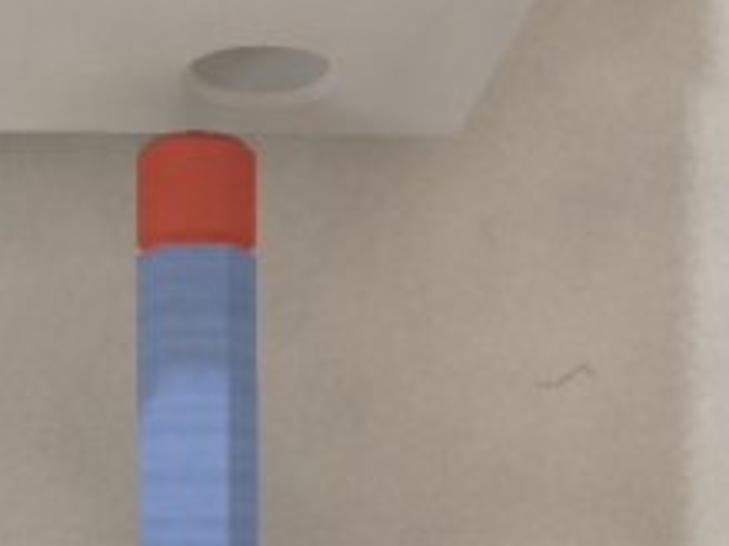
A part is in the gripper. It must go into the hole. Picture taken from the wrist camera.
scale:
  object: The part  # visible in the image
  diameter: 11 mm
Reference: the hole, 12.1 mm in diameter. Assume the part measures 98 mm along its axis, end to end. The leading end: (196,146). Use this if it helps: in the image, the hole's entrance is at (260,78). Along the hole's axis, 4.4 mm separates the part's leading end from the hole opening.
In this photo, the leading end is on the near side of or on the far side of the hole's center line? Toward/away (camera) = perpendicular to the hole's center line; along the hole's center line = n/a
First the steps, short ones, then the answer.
Leading end at (196,146), hole at (260,78)
Gap along the axis ≈ 4.4 mm
Pushed straight in, it lands at (196,97)
Its miss has a component of 18.8 px to the far side
Scale that way ≈ 4.29 px/mm
Offset = 18.8 / 4.29 = 4.4 mm
Final answer: far side

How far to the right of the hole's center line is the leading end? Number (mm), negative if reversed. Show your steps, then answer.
Leading end at (196,146), hole at (260,78)
Gap along the axis ≈ 4.4 mm
Pushed straight in, it lands at (196,97)
Its miss has a component of 63.9 px left
Scale that way ≈ 11.23 px/mm
Offset = 63.9 / 11.23 = 5.7 mm
Final answer: -5.7

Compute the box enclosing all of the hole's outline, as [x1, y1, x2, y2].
[191, 50, 329, 104]

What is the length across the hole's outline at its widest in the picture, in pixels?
138 px

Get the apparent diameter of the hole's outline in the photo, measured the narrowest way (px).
54 px

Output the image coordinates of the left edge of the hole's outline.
(191,78)

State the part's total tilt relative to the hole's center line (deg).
1°
